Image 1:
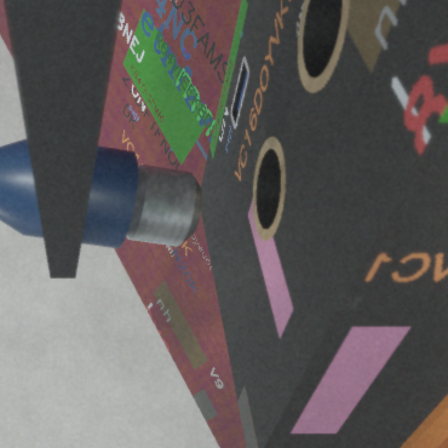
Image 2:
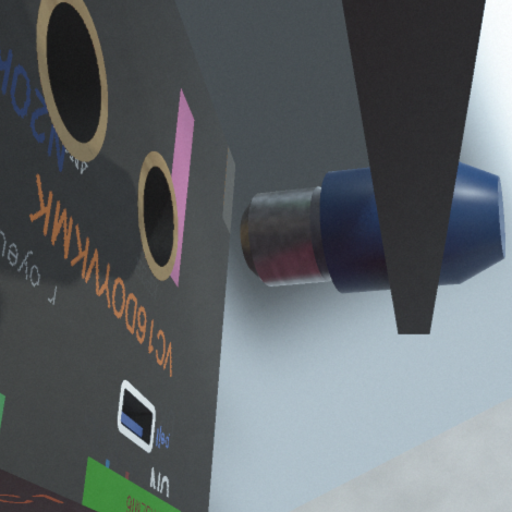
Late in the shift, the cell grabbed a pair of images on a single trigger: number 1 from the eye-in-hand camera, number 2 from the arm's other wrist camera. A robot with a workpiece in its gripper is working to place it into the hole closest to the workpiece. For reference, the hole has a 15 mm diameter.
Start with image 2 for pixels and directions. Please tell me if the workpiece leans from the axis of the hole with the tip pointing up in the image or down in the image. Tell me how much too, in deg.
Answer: Down, 5°

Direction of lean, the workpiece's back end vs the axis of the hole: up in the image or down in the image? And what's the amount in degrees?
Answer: Up, 5°

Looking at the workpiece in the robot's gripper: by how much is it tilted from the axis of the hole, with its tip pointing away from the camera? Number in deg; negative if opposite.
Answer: 10

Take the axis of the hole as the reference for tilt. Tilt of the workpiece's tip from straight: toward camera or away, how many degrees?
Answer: Away, 10°

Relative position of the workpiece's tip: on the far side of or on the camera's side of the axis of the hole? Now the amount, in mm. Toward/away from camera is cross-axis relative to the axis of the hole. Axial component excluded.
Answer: Far side, 5 mm

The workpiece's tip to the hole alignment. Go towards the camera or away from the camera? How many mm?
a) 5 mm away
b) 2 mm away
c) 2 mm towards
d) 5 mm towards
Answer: d

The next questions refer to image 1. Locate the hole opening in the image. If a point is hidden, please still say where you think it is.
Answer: [267, 189]

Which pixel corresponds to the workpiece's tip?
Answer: [192, 211]

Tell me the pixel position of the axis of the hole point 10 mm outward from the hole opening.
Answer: [215, 189]

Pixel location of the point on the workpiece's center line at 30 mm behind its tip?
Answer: [42, 188]

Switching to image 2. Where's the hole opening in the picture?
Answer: [159, 217]

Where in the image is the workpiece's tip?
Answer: [252, 241]

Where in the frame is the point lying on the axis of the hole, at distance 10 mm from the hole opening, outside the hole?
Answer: [225, 217]

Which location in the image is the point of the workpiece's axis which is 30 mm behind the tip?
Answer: [439, 223]

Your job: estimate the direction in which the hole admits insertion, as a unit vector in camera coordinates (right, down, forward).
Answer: [-1.00, 0.00, 0.00]

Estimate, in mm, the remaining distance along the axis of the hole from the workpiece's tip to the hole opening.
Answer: 13 mm

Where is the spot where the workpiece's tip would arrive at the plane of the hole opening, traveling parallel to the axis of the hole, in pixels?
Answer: [170, 241]

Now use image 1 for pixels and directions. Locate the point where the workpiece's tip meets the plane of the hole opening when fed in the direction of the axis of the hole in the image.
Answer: [259, 211]
